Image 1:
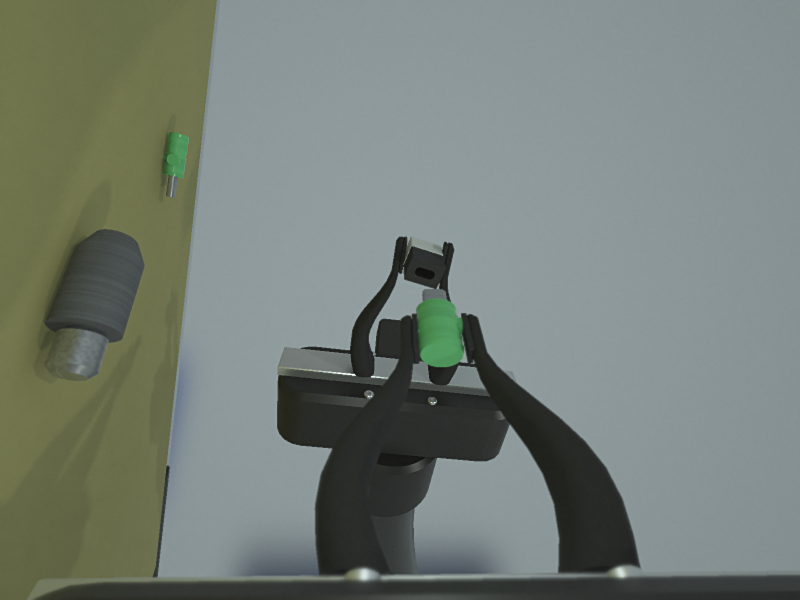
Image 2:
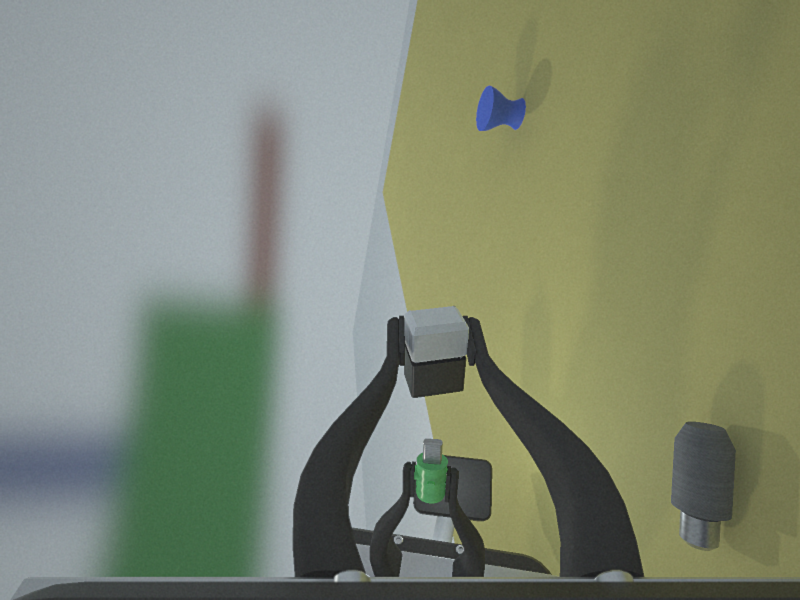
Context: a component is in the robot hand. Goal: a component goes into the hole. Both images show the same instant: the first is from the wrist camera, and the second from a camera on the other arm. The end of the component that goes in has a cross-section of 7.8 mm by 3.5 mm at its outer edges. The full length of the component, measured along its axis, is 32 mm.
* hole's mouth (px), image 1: (424, 273)
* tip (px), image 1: (433, 293)
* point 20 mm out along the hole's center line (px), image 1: (427, 297)
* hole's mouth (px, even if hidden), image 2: (433, 381)
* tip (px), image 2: (433, 442)
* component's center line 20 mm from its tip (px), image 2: (431, 475)
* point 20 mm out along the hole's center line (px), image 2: (431, 428)
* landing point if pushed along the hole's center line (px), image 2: (437, 344)
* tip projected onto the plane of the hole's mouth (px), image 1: (425, 233)
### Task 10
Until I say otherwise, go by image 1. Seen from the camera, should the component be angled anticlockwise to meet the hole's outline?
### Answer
No
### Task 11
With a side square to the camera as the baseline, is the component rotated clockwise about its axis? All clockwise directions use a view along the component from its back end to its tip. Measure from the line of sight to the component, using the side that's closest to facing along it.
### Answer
yes
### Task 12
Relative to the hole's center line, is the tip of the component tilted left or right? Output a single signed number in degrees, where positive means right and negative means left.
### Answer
0
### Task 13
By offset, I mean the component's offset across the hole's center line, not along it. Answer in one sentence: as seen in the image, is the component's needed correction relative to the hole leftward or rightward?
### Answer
Its needed correction is leftward.
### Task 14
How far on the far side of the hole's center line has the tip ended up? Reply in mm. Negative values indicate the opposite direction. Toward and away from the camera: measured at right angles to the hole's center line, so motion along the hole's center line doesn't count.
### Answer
-19.5
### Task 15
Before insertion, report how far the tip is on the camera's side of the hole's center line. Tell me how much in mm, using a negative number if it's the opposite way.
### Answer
19.5
